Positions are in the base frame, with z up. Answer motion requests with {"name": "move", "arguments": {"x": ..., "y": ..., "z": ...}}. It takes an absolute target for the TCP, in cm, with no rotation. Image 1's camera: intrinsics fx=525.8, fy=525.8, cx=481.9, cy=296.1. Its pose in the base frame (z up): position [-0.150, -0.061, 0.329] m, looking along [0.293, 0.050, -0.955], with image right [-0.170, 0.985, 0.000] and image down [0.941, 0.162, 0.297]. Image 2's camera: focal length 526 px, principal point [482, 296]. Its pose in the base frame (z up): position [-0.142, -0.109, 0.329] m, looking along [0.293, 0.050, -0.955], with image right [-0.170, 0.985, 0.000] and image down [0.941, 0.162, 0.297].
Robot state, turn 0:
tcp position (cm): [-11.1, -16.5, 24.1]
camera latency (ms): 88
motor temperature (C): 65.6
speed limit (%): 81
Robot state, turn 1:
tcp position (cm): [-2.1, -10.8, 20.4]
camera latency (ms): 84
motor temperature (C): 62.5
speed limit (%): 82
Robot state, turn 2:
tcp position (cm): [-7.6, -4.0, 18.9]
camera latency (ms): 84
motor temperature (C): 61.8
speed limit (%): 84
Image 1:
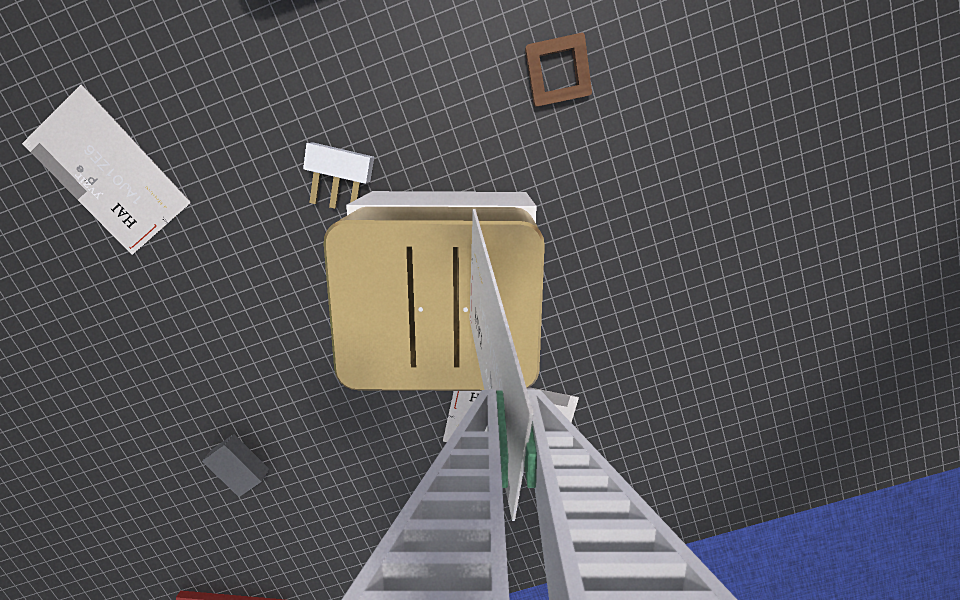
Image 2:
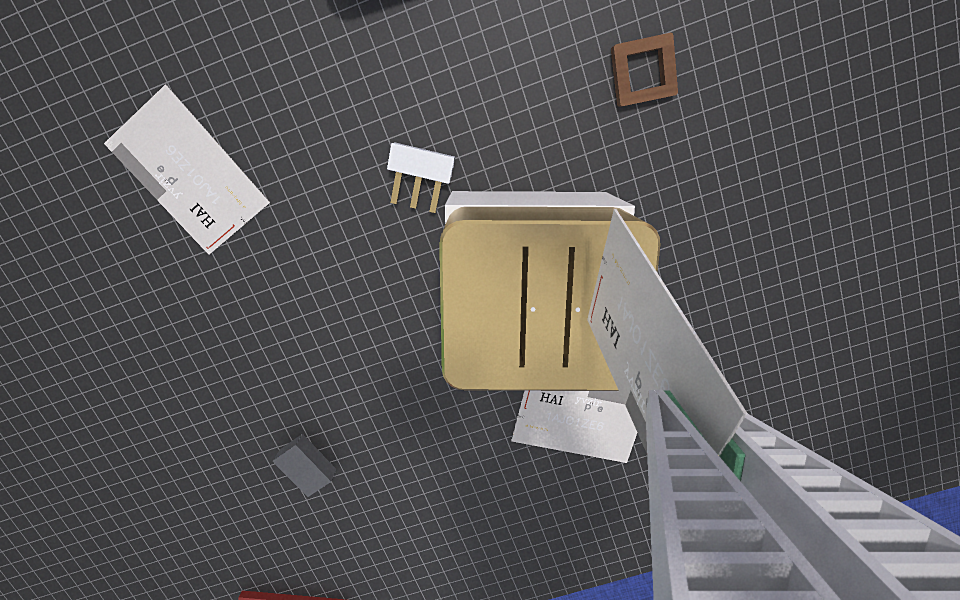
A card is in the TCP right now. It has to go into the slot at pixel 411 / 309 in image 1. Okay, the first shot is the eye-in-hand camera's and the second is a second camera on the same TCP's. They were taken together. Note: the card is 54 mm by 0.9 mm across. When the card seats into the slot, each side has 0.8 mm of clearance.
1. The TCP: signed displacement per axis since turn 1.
[-5.5, 6.8, -1.5]
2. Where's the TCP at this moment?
[-7.6, -4.0, 18.9]
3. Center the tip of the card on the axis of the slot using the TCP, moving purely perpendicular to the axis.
{"name": "move", "arguments": {"x": -4.8, "y": -6.3, "z": 18.9}}
